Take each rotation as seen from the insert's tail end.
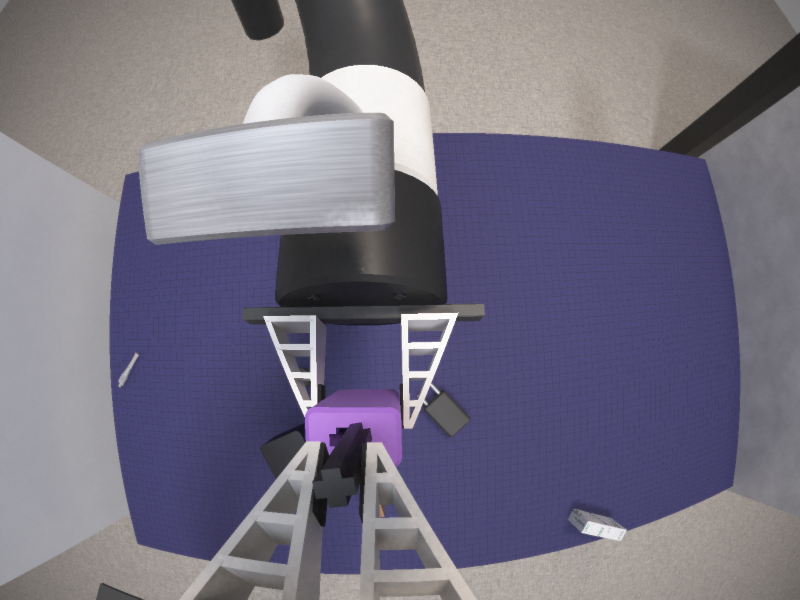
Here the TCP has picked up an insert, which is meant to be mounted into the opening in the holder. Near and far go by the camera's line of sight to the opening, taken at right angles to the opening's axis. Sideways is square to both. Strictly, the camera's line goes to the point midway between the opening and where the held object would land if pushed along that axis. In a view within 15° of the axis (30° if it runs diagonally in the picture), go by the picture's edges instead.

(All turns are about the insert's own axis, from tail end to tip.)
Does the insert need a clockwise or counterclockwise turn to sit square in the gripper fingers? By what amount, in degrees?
clockwise, 9 deg
